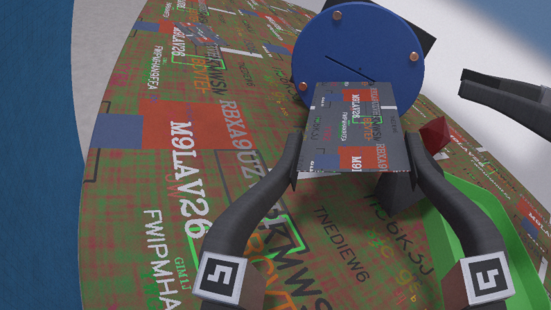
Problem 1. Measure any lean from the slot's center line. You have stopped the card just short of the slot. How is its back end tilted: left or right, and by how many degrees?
Right, 7°
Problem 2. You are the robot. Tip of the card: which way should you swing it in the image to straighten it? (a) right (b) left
a
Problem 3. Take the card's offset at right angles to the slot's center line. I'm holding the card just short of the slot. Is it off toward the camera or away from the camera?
It's off away from the camera.
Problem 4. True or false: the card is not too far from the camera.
False
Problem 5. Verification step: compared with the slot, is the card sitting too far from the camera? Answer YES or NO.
YES
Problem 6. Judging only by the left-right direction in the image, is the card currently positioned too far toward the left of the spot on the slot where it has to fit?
Yes
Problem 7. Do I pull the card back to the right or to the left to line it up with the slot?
right
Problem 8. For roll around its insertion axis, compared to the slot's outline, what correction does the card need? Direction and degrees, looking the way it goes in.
Clockwise 27°
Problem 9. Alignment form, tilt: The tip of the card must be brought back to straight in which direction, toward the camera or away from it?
The tip must be brought back 11° away from the camera.
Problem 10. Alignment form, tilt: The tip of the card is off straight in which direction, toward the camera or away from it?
The tip is off straight by 11° toward the camera.
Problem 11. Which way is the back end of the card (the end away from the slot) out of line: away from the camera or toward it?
Away from the camera
